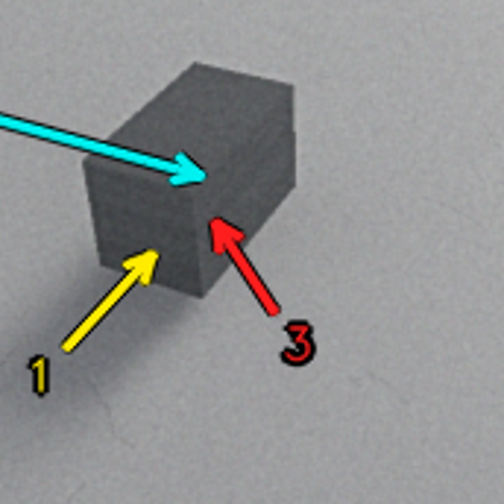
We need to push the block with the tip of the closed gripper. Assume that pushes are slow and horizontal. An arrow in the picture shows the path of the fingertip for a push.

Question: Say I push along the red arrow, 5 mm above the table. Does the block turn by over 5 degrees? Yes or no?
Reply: Yes
